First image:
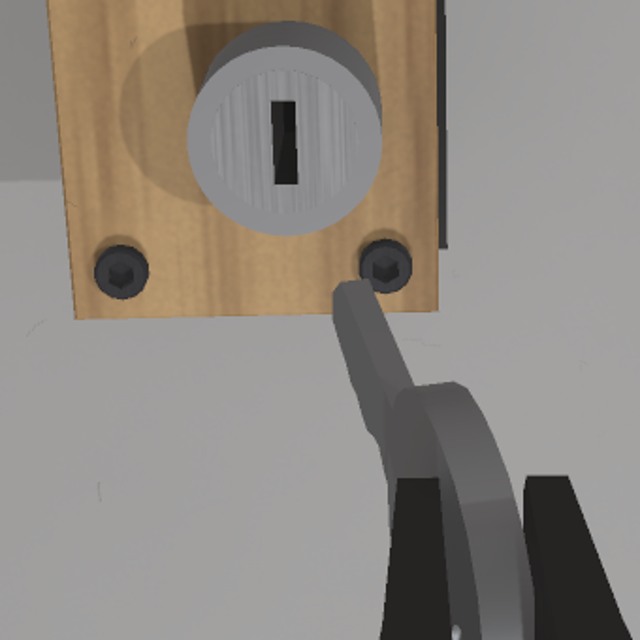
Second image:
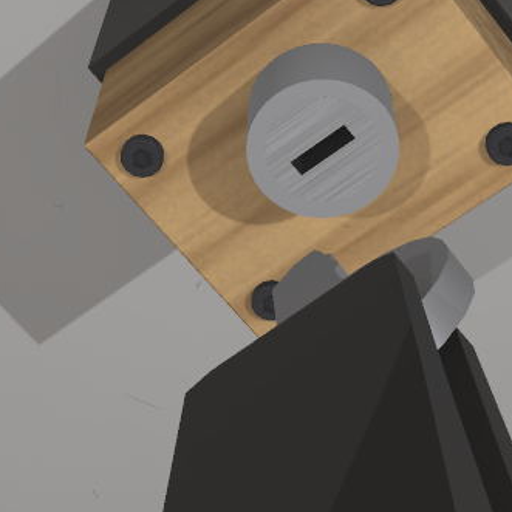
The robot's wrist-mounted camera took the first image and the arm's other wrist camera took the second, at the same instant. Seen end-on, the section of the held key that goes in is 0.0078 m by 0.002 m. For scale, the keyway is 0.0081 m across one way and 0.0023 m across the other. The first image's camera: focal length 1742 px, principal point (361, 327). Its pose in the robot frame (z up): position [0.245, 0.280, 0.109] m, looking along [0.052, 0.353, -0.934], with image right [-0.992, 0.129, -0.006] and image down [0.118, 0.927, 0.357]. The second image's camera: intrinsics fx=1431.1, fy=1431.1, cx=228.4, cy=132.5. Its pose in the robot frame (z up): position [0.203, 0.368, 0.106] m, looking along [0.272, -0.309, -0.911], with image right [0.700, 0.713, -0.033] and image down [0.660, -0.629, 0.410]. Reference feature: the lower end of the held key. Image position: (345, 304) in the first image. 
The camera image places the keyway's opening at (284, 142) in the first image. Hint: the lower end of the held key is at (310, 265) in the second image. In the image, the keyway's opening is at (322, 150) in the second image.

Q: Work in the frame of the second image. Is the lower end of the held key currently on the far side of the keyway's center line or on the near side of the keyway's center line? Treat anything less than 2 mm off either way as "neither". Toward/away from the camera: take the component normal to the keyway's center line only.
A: near side
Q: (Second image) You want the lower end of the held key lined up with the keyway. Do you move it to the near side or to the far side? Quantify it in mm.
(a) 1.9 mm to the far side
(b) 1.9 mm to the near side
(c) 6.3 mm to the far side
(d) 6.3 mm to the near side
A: c
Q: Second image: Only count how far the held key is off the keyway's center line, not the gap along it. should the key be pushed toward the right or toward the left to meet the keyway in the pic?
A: toward the right
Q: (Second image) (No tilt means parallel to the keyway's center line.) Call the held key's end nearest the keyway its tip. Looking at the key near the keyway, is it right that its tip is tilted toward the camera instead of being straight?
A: No
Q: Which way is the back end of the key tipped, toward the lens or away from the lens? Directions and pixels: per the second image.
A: Toward the lens
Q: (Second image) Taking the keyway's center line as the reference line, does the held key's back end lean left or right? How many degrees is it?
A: 3 degrees right
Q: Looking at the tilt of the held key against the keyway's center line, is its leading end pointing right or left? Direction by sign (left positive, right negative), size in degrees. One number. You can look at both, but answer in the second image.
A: +3
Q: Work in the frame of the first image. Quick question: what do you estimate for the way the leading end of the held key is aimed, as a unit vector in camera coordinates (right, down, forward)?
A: [-0.22, -0.54, 0.82]
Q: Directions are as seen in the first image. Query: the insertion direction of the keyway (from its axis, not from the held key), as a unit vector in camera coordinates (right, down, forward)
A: [0.01, -0.36, 0.93]
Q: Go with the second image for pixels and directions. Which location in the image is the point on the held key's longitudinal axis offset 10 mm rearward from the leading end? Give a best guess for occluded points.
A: (317, 289)
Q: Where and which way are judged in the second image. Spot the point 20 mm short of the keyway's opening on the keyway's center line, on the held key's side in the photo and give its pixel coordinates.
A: (327, 228)
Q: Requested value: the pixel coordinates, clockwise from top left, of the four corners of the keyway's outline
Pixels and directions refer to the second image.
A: (290, 162), (344, 124), (355, 138), (301, 175)
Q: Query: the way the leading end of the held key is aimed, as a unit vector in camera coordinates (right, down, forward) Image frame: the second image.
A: [0.00, -0.11, 0.99]
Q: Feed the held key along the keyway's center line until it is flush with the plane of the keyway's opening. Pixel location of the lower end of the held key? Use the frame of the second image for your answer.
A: (304, 102)
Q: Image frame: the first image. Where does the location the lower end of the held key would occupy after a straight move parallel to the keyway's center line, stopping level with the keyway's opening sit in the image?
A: (351, 162)
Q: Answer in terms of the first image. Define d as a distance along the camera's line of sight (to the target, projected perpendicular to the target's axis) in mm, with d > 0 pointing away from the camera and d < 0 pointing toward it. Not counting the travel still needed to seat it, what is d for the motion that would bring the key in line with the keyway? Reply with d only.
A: -1.1
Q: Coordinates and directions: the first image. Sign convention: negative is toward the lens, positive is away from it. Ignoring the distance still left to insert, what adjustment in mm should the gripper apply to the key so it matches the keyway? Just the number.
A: -1.1
